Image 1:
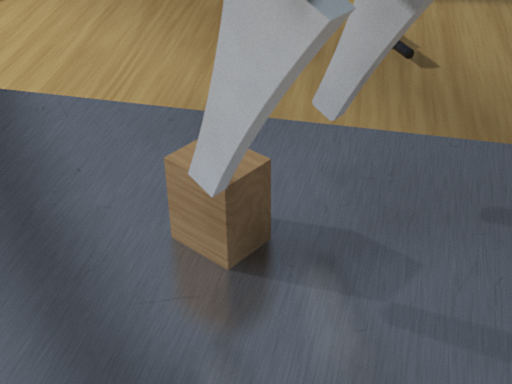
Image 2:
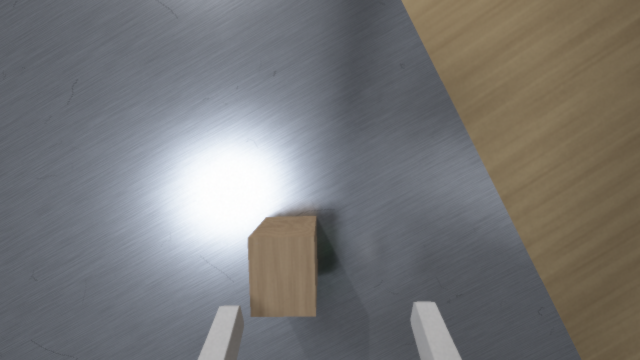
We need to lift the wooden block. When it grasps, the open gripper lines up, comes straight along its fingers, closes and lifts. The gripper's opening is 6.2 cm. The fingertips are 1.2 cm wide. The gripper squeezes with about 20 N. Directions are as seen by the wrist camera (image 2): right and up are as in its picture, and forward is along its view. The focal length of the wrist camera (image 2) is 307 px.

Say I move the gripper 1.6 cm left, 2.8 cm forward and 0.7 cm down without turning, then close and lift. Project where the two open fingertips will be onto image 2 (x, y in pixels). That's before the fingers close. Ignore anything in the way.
[223, 303] and [359, 300]

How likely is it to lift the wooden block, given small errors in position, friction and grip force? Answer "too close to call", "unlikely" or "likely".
unlikely
